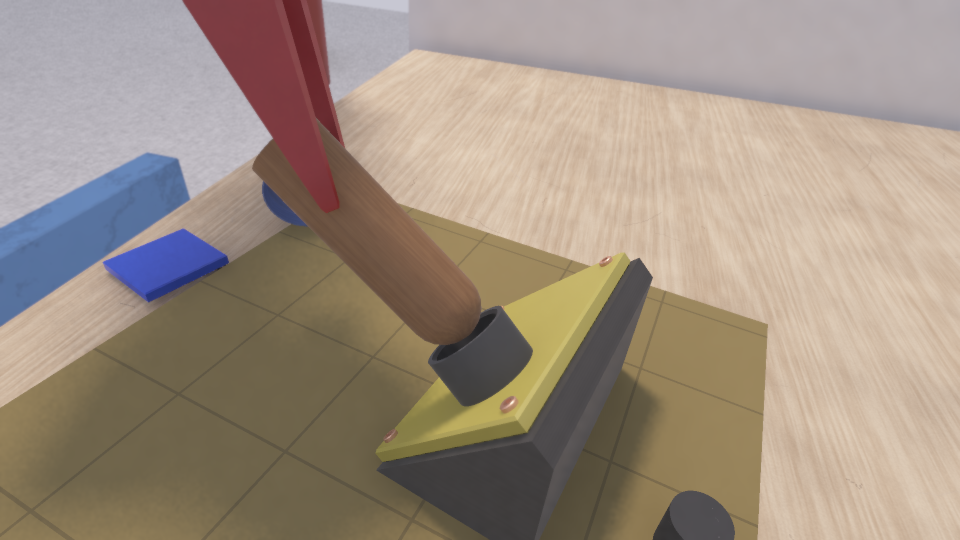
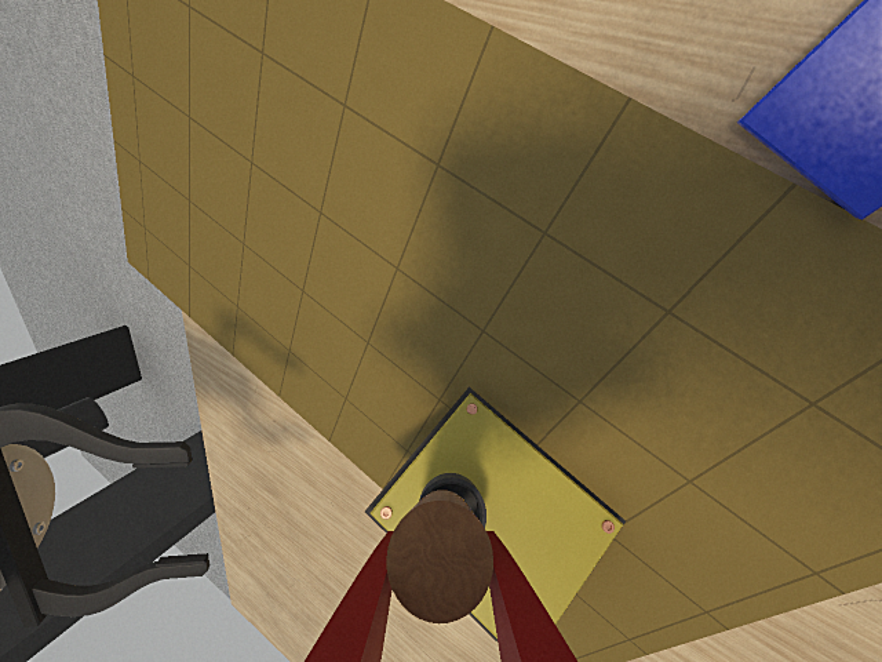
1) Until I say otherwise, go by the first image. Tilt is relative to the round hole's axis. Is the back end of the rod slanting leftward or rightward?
It slants leftward.
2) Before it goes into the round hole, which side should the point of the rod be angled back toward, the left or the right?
It should be angled back toward the left.
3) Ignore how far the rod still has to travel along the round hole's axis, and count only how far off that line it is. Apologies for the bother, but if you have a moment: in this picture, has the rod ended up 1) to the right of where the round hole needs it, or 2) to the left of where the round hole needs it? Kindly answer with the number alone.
1
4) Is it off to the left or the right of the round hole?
right
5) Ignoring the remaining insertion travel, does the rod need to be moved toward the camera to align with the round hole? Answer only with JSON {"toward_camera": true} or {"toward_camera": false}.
{"toward_camera": false}
